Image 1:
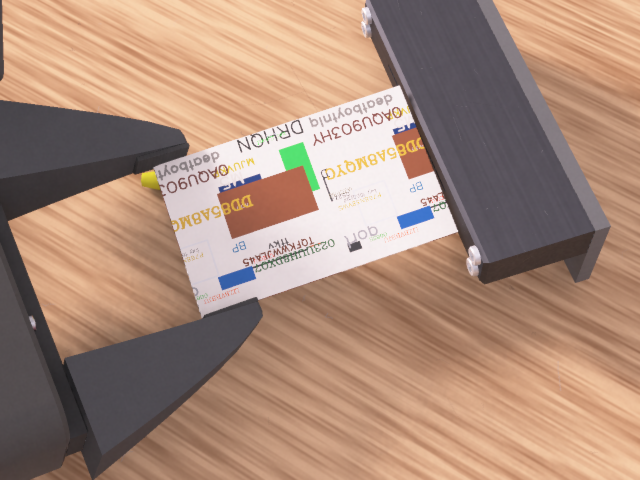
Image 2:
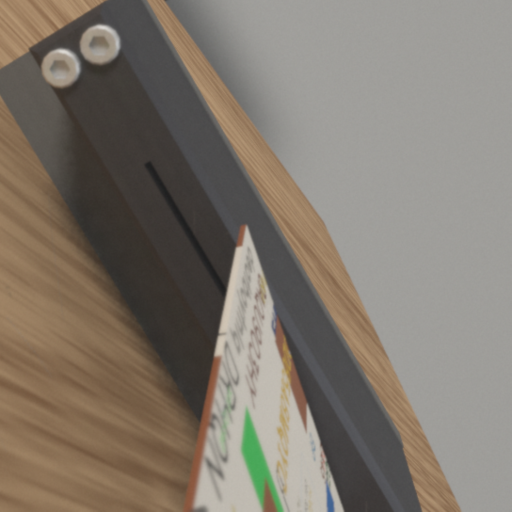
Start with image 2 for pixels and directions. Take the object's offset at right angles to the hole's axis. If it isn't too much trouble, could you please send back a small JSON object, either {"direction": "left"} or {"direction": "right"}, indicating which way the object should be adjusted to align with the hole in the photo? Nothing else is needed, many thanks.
{"direction": "left"}
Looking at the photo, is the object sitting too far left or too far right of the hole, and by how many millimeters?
Too far right, 9.6 mm
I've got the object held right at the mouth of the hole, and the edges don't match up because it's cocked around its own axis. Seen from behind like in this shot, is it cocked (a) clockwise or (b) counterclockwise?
a
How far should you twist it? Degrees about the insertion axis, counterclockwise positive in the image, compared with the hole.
+11
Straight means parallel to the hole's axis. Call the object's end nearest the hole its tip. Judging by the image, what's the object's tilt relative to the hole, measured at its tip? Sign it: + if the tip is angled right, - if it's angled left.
4°
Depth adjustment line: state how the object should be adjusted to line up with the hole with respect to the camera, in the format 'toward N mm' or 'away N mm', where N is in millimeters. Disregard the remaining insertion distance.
toward 11.9 mm
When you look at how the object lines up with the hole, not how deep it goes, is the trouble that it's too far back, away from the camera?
Yes
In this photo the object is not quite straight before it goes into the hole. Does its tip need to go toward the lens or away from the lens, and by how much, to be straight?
Away from the lens, 2°
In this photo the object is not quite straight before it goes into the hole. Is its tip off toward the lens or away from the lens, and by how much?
Toward the lens, 2°
